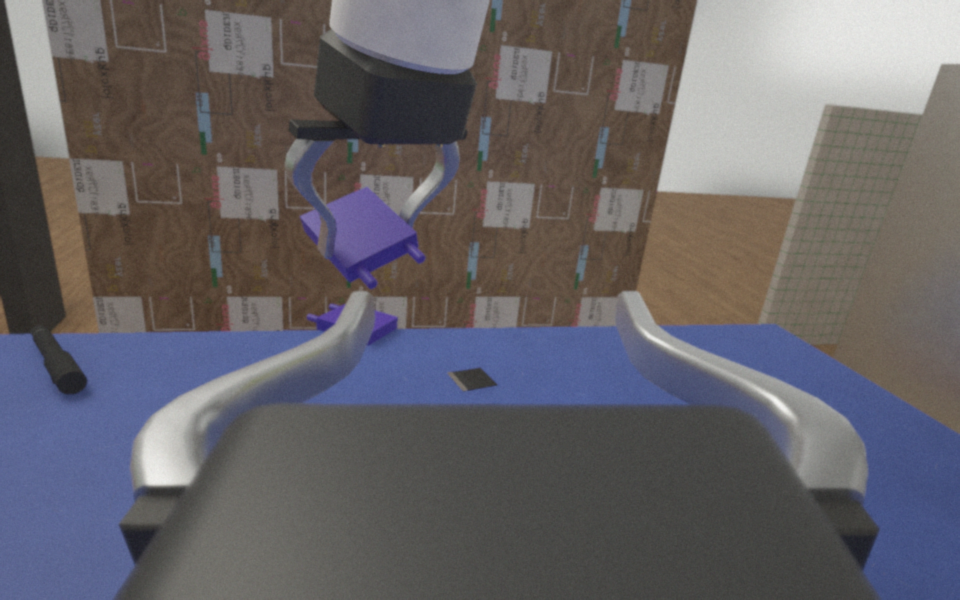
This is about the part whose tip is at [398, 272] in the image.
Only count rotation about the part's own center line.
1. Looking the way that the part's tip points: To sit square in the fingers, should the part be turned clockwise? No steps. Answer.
no
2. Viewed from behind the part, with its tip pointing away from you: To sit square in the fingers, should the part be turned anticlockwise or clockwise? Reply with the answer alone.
anticlockwise
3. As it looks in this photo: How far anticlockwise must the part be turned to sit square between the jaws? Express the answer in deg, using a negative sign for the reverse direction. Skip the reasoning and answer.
-22
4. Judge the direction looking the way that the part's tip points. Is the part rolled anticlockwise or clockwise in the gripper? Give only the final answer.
clockwise
